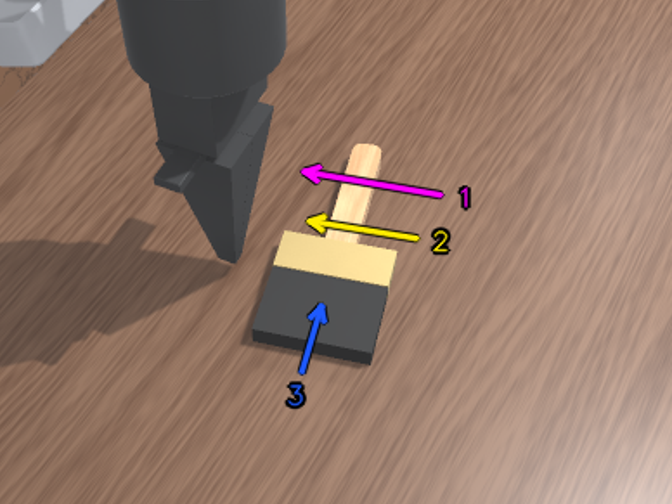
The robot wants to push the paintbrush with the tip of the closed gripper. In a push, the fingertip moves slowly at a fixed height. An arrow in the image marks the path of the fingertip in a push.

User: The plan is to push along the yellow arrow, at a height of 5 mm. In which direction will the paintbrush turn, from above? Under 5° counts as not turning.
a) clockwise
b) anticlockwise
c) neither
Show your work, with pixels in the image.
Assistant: The push goes from (416, 238) to (309, 221).
In the image, it goes mostly left.
The center of mass is at (335, 263).
The push's line passes above the center of mass.
Pushing left, above the center of mass, turns it counterclockwise.
Answer: b
